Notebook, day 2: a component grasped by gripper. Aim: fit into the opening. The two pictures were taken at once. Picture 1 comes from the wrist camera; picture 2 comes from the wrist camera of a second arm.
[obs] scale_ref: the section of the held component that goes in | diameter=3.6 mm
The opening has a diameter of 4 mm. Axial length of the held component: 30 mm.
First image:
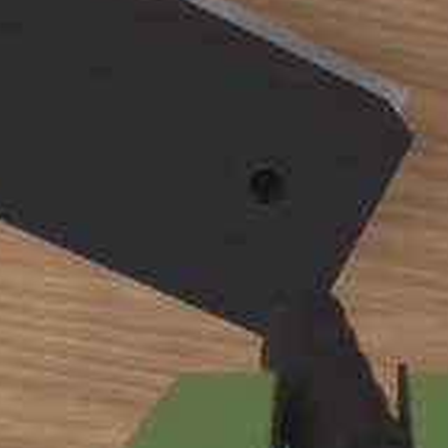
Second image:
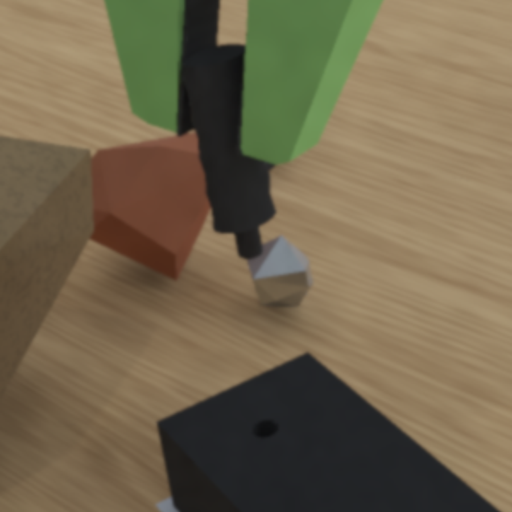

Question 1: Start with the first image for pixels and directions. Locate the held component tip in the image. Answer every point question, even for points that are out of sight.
[293, 315]

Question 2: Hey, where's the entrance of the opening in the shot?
[266, 186]

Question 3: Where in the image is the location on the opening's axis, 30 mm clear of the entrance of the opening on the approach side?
[294, 289]

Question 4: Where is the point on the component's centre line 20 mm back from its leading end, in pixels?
[335, 422]

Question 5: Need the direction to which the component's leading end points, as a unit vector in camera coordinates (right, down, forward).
[-0.19, -0.18, 0.97]

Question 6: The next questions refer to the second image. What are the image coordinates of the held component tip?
[250, 253]

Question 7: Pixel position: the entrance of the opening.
[264, 428]

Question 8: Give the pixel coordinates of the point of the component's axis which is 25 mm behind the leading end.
[220, 88]

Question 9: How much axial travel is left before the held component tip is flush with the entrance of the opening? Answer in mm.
30 mm

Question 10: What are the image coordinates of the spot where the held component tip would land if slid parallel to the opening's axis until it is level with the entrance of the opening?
[273, 419]

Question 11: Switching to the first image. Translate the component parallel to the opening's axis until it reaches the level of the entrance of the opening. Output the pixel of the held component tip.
[266, 207]

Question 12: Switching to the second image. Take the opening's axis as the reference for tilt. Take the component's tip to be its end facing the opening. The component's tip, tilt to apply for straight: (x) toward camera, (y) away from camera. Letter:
y

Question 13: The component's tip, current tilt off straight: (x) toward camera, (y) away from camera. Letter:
x

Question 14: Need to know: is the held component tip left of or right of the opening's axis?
right

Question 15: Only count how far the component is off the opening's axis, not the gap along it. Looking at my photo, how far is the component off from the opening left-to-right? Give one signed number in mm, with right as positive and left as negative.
+1 mm

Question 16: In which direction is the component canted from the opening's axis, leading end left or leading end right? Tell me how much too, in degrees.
right, 2 degrees

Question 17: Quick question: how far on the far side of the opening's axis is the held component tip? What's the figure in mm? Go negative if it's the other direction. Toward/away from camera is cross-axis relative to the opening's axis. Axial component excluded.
2

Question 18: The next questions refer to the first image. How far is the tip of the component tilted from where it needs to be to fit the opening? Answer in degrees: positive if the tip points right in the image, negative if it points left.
-3°
